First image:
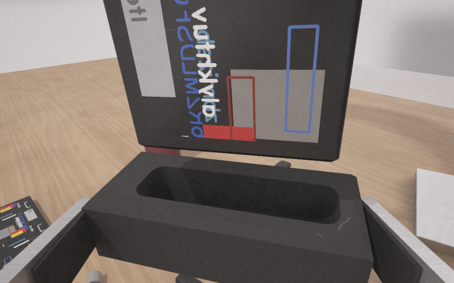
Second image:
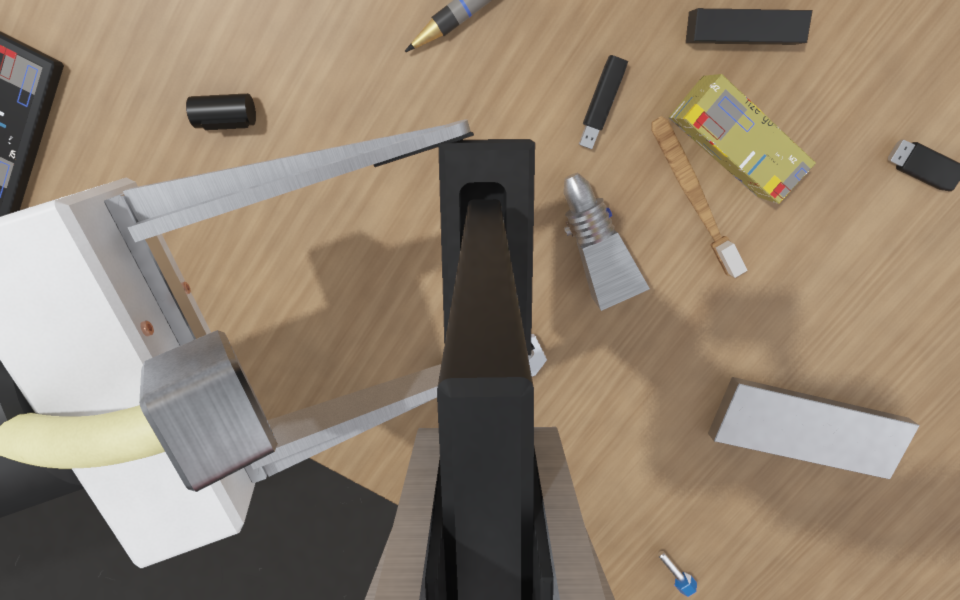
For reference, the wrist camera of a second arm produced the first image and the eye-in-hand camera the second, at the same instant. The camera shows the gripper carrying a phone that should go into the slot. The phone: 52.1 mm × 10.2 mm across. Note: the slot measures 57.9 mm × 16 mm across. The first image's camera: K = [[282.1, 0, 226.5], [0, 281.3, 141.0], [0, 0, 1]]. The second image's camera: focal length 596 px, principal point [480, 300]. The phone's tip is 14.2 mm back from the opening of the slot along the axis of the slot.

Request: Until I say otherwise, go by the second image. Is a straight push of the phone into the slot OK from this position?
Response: Yes. It's lined up and straight, so push it straight in.
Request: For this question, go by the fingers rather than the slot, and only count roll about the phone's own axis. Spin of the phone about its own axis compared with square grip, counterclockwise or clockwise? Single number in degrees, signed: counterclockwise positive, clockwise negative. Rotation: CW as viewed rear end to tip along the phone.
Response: 0.4
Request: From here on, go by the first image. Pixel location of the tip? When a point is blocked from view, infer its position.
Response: [233, 146]
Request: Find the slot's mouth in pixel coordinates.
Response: [233, 190]
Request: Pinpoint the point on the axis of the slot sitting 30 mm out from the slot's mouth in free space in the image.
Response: [228, 90]
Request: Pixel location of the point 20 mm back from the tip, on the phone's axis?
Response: [228, 72]
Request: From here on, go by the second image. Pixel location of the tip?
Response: [485, 278]
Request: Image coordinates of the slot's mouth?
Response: [483, 265]
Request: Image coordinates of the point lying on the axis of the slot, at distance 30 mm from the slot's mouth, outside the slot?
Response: [485, 292]
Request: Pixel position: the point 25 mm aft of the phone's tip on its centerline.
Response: [486, 302]
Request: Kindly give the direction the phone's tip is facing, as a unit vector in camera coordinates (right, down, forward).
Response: [0.01, -0.30, 0.95]
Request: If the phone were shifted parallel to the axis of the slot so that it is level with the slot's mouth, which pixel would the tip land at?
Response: [485, 267]
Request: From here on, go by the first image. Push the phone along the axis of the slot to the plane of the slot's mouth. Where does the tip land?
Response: [235, 189]
